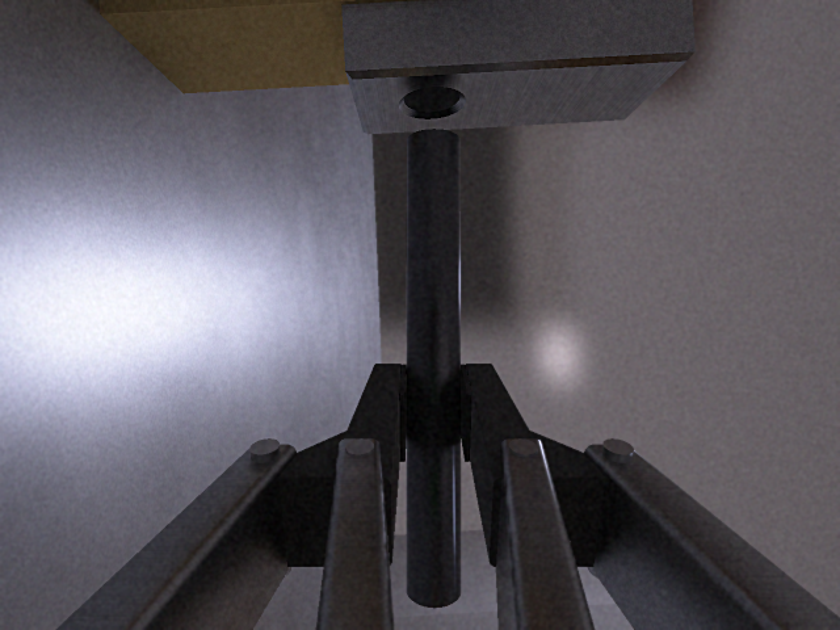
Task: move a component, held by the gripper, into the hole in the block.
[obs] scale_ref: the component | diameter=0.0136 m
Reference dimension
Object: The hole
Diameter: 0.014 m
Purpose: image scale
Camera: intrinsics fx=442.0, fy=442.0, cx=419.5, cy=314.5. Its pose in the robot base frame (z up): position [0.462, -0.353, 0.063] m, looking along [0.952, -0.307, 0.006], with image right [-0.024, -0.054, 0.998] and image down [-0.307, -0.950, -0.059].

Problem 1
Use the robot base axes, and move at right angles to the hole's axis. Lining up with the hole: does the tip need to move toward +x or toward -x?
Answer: -x

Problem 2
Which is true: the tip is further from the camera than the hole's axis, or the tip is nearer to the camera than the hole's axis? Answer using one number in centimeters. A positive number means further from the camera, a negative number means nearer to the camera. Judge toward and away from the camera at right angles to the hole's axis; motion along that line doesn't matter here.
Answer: +0.36

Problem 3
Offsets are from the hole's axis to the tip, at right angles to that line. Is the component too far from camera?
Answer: Yes

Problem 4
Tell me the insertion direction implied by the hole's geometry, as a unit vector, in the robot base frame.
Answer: [0.31, 0.95, 0.00]

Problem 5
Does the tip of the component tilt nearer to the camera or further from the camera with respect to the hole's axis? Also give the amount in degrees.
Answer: further, 2°

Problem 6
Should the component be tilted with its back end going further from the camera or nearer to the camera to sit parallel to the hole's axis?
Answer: further

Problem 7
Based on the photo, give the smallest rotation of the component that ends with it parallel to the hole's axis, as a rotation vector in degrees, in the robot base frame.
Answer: [-3, 1, 2]

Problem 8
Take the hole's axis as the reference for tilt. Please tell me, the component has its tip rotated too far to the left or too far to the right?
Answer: Too far to the right.

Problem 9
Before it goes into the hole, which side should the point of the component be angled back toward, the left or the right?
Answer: It should be angled back toward the left.
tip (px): [433, 140]
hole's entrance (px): [432, 104]
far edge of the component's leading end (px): [433, 151]
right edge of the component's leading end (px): [460, 140]
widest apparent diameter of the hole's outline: 57 px
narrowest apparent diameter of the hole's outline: 27 px
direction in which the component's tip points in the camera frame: [0.00, -1.00, 0.03]
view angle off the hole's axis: 65°
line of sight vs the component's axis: 67°
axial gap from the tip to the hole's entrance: 0.77 cm
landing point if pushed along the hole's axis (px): [431, 110]
